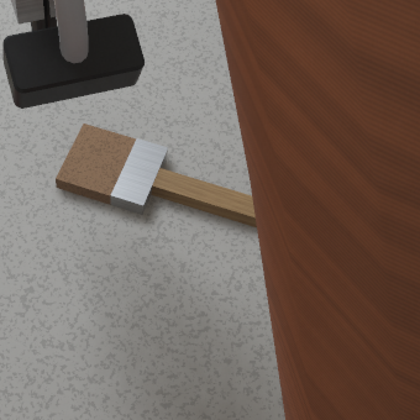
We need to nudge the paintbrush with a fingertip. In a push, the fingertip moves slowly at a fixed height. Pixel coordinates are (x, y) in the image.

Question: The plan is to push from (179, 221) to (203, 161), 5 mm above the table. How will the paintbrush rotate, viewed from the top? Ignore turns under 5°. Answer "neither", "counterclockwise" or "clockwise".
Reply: counterclockwise
